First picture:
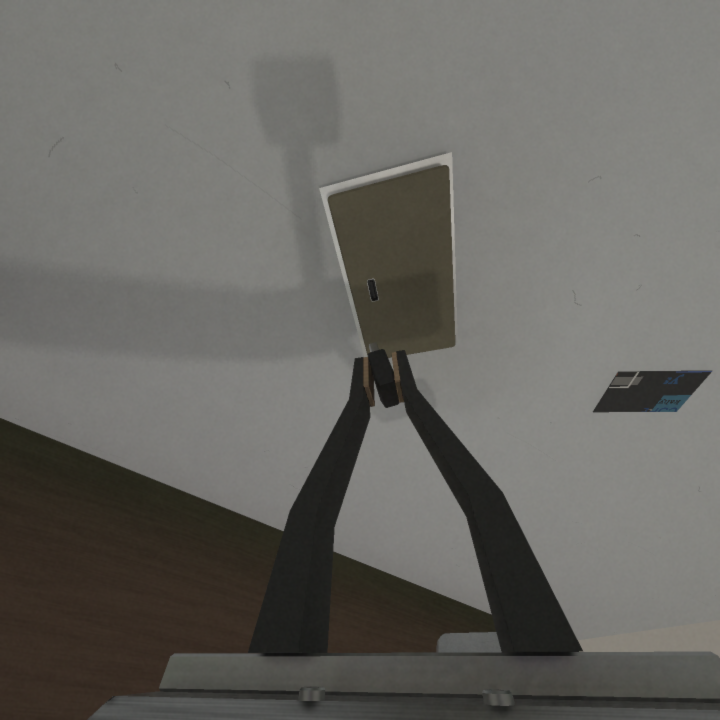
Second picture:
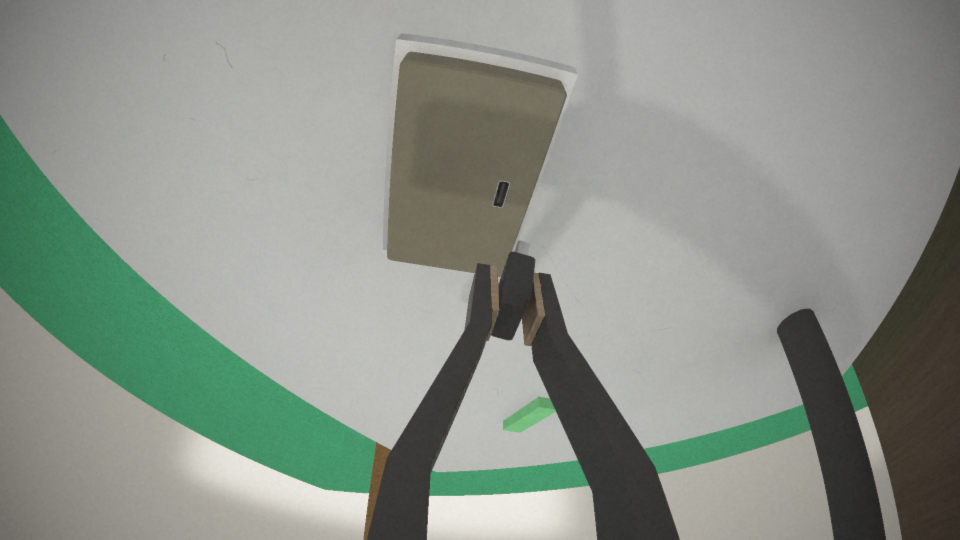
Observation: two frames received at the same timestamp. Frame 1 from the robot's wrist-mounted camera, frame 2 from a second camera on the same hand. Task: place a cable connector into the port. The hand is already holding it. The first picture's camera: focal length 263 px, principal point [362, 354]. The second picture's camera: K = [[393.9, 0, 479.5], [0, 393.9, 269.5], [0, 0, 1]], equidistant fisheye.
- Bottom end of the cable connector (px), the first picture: [375, 353]
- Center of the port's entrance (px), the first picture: [372, 290]
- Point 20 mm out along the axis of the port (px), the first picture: [373, 301]
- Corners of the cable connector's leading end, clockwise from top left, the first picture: [368, 343], [376, 341], [381, 362], [373, 365]
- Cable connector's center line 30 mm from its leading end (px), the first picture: [388, 391]
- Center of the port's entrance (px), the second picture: [501, 194]
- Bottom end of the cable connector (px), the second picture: [518, 257]
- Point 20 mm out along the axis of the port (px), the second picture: [501, 220]
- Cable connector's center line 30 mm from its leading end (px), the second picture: [508, 316]
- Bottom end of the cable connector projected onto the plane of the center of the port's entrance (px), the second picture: [513, 170]
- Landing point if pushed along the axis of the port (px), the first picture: [373, 310]
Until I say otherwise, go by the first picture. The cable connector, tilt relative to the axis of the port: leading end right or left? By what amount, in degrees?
Left, 11 deg
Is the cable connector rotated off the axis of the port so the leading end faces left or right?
Left
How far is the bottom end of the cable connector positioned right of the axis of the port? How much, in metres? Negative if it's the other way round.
0.0001
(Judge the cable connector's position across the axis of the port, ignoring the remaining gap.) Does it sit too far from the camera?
Yes.
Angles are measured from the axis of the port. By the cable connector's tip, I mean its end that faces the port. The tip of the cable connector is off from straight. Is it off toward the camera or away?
toward
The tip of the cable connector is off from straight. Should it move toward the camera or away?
away
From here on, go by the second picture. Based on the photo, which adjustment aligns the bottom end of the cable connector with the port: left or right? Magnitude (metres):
Left, 0.0066 m
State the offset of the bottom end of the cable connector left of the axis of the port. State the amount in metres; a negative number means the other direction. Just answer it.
-0.0066
